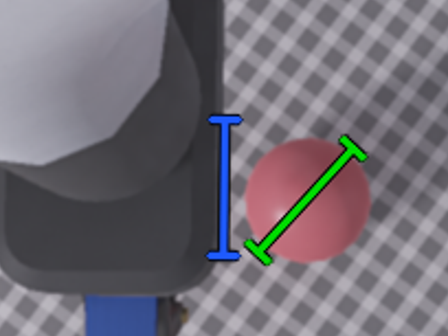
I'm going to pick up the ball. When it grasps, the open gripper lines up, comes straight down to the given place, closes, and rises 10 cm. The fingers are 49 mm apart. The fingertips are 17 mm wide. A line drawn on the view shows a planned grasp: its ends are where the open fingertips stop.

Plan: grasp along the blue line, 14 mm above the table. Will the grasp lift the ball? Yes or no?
No
